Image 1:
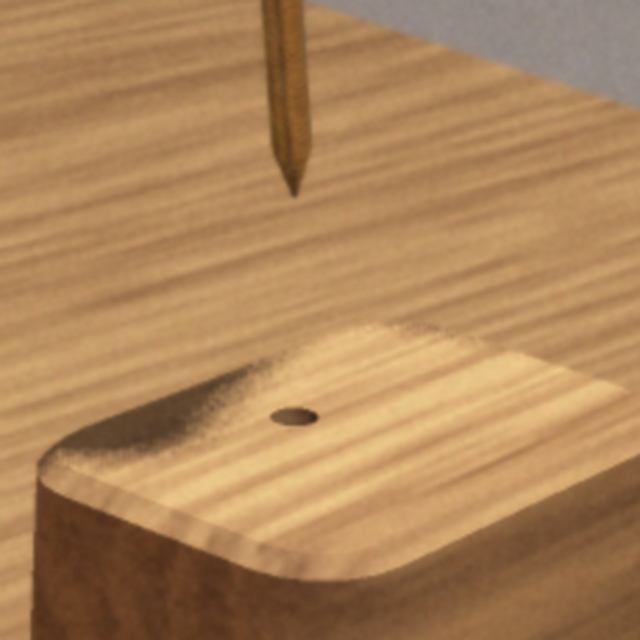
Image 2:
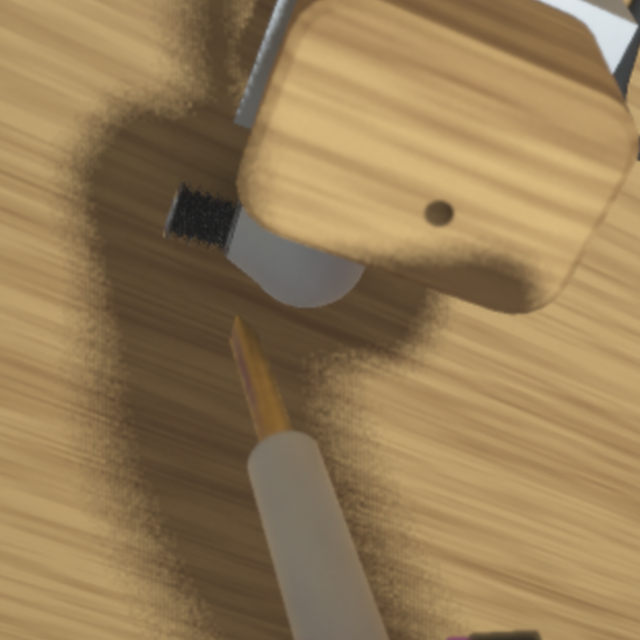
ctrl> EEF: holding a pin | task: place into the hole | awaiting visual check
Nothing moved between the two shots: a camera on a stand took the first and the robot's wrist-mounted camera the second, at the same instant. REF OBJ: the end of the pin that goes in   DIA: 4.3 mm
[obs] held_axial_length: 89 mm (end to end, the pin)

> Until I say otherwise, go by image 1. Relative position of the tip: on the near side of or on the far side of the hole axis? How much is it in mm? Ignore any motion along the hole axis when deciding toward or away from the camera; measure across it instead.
32 mm to the far side

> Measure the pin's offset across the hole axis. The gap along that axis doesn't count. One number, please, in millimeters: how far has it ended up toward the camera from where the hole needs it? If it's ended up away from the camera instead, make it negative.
-32 mm

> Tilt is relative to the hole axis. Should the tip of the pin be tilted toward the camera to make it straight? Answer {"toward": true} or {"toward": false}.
{"toward": true}

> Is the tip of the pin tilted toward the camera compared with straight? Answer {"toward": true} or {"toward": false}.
{"toward": false}

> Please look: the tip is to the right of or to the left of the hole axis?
left

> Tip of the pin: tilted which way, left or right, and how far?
6° to the right

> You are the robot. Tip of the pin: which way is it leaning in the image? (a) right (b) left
a
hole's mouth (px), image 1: (294, 416)
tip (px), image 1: (295, 196)
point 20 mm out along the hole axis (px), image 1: (305, 222)
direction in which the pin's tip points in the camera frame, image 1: [-0.05, 0.87, 0.50]
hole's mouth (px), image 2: (439, 213)
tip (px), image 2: (237, 316)
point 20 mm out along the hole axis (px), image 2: (442, 279)
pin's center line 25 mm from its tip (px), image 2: (269, 416)
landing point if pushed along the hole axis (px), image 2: (248, 277)
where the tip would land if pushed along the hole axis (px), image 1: (289, 299)
